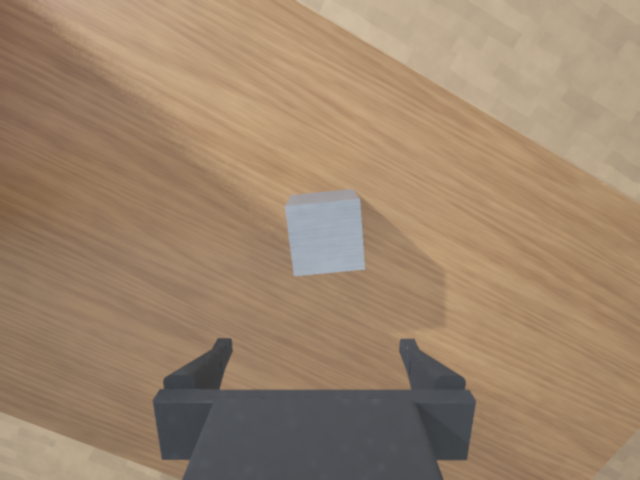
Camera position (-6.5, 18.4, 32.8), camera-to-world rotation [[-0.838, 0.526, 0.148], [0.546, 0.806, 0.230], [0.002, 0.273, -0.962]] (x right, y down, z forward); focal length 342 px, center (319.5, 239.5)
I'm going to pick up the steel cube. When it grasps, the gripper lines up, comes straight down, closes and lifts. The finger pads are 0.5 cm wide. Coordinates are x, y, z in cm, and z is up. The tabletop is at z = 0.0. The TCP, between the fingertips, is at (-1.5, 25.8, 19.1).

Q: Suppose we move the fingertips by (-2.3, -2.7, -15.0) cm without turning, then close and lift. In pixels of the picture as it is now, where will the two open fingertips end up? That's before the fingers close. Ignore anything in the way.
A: (278, 208) and (368, 208)

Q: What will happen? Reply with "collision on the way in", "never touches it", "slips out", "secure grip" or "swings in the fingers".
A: swings in the fingers
